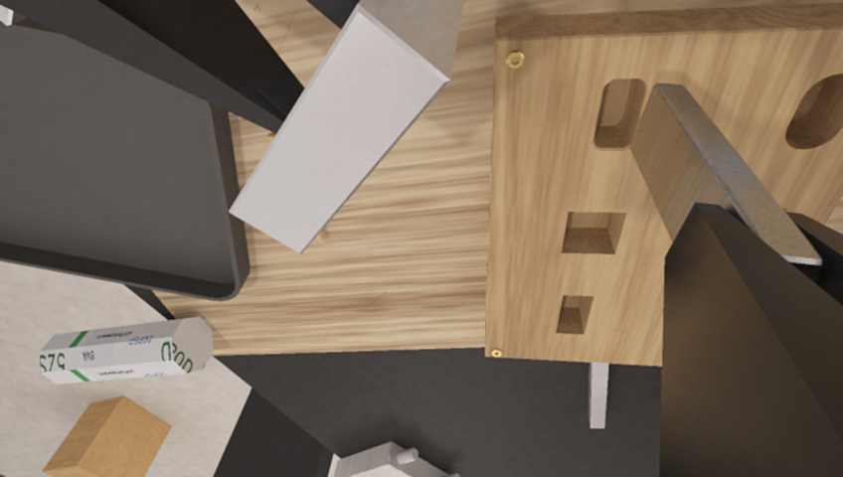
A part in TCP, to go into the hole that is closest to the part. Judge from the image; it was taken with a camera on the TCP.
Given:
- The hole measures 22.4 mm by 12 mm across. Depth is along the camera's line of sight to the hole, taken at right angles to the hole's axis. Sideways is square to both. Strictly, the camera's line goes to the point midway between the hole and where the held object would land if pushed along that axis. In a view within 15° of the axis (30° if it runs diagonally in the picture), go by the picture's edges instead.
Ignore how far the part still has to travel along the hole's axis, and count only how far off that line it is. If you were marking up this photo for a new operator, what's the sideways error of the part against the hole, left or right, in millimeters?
Right, 7.4 mm

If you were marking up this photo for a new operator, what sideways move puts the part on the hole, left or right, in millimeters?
Left, 7.4 mm

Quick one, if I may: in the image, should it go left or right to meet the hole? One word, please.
left

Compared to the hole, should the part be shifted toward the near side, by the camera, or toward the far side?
Toward the far side, 8.8 mm.

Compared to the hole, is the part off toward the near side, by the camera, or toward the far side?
Toward the near side, 8.8 mm.

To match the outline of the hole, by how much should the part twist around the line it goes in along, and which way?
Anticlockwise, 7°.
